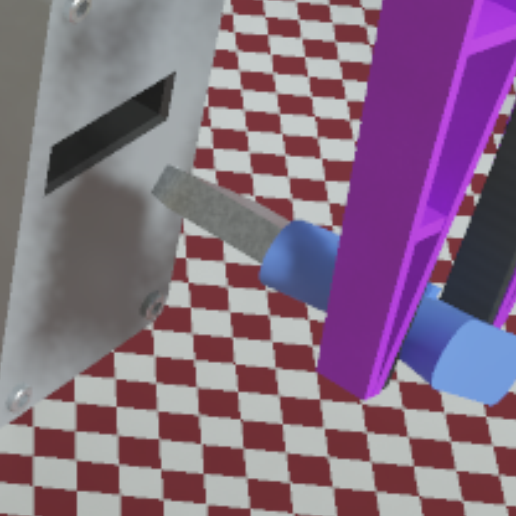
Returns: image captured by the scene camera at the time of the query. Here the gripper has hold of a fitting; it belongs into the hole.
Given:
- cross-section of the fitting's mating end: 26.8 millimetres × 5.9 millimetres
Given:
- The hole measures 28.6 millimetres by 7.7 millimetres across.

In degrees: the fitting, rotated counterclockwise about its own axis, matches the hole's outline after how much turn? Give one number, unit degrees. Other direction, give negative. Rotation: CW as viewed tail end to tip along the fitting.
37.5

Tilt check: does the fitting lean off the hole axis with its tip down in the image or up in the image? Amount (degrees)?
0.2° up

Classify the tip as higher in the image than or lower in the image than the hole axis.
Lower

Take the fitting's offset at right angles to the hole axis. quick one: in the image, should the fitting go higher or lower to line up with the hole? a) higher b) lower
a

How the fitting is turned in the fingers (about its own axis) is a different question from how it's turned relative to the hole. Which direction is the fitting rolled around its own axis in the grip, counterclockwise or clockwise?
Clockwise

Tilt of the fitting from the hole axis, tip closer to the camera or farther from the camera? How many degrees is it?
0.4° farther

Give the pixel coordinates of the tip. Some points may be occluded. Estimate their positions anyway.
(189, 190)

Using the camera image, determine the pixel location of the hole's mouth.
(111, 132)

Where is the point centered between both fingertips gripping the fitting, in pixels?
(411, 349)

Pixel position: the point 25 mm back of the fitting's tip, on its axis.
(325, 271)

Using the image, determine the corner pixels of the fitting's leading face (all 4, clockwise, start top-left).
(167, 163), (225, 188), (209, 215), (150, 192)

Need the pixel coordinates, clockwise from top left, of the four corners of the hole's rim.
(54, 149), (171, 77), (164, 117), (48, 189)

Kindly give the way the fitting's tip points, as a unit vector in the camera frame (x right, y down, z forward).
[-0.68, -0.44, 0.59]

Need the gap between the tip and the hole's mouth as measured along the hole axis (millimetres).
15.6

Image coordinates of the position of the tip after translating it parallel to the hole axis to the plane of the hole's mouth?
(108, 143)

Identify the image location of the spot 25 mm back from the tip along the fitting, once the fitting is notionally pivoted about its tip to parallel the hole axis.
(326, 271)
